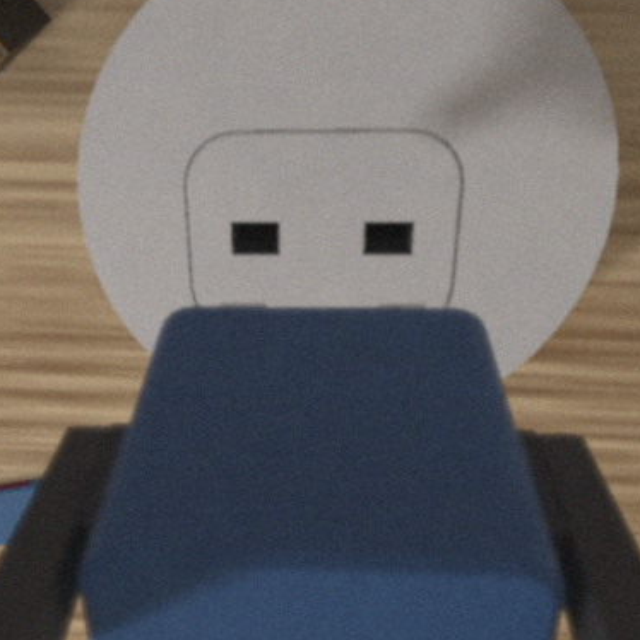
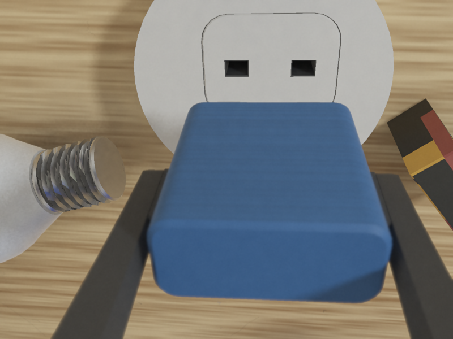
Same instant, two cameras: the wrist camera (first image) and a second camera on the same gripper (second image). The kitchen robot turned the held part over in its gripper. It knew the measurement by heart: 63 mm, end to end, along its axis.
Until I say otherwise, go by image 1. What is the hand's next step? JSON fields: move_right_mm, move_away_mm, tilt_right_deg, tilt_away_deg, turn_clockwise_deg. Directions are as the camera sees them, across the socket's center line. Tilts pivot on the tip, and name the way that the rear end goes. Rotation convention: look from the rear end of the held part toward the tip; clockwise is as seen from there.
{"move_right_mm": -0.3, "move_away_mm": 0.3, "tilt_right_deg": 0, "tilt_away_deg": 0, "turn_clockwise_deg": 0}
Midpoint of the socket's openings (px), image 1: [321, 238]
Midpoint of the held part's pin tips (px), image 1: [321, 314]
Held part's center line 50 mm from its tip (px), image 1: [317, 544]
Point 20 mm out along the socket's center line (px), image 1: [320, 289]
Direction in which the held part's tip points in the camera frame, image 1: [0.08, -0.54, 0.84]
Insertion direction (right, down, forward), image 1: [0.08, -0.54, 0.84]
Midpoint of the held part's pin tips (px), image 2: [268, 107]
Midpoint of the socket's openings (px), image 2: [269, 68]
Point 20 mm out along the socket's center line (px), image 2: [269, 92]
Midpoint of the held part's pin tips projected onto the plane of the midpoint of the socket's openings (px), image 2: [269, 69]
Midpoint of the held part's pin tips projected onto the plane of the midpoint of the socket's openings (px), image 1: [322, 236]

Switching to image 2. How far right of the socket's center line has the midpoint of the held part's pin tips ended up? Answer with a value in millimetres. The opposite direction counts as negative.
-0.3
